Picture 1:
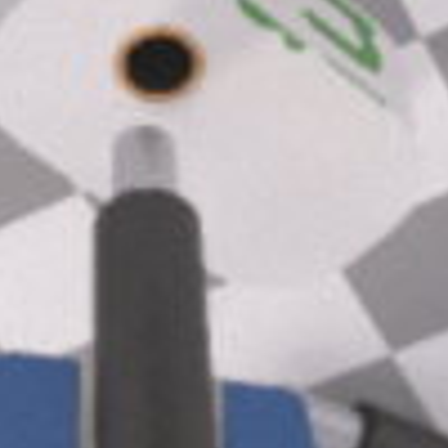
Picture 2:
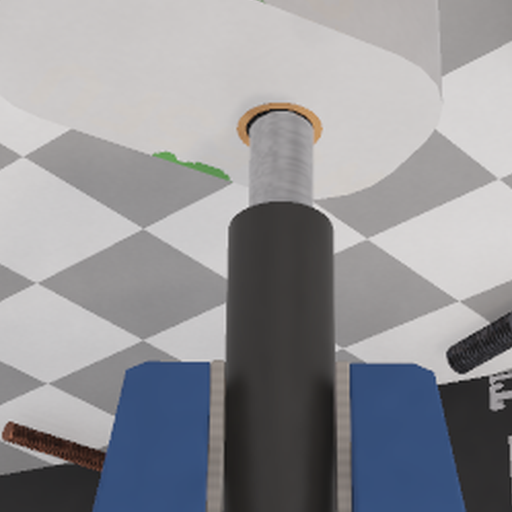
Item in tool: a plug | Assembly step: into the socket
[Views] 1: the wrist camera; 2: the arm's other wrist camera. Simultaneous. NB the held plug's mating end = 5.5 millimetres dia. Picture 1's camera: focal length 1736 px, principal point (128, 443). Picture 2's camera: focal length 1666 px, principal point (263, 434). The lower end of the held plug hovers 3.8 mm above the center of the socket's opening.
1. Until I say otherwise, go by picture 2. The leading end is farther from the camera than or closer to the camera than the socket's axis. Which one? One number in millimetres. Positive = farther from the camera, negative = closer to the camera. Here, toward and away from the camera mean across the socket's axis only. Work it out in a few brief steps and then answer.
Picture 2: leading end at (281, 124), socket at (279, 129)
Picture 1: leading end at (143, 145), socket at (159, 64)
Let g be the gap along the axis, d the offset away from picture 2's camera, and s the offset to the right in picture 2
s ≈ 0.2 mm
In picture 2 it looks -0.4 mm out along the axis: 0.8 g + 0.6 d = -0.4
In picture 1 it looks 6.6 mm out along the axis: 0.57 g - 0.79 d - 0.21 s = 6.6
Solving: g = 3.8 mm, d = -5.7 mm
Final answer: -5.7
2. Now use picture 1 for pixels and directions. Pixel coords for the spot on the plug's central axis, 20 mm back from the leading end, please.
(150, 307)
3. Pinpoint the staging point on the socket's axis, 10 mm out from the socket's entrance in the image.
(162, 138)
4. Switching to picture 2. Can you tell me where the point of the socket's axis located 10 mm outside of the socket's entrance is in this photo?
(278, 221)
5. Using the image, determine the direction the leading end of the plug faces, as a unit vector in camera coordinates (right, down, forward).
[0.01, -0.89, 0.45]
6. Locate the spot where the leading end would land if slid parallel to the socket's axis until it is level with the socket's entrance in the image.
(281, 89)
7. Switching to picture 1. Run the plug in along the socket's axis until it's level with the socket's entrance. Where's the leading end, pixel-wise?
(142, 118)
